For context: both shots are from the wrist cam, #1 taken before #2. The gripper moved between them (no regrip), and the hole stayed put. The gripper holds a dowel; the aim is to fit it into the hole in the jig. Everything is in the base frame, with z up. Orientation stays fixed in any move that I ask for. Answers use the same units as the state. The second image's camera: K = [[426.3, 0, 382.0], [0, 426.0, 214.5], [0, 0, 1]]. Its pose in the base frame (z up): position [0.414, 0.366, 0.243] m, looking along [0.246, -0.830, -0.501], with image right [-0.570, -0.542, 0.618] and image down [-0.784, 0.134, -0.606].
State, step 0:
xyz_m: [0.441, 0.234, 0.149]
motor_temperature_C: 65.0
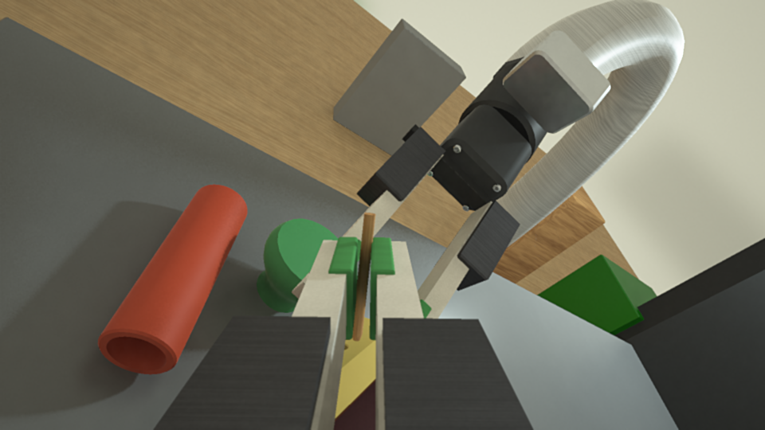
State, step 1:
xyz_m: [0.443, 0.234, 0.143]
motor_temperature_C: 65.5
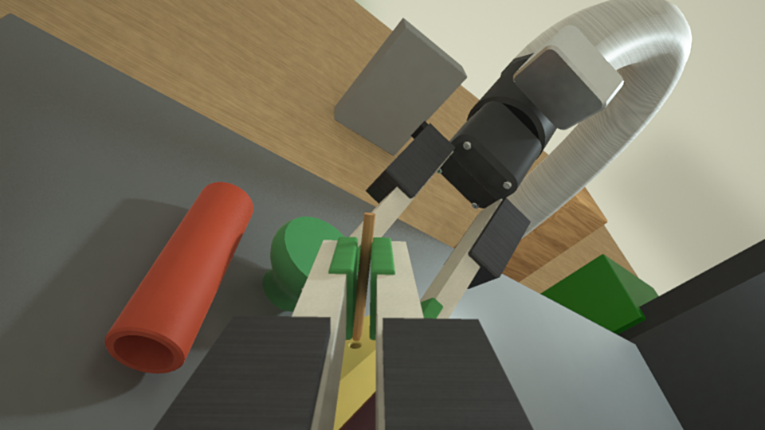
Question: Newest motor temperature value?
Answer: 65.5 C
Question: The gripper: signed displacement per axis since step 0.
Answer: [0.002, 0.000, -0.006]
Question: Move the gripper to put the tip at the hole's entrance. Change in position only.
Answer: [-0.001, 0.000, -0.002]
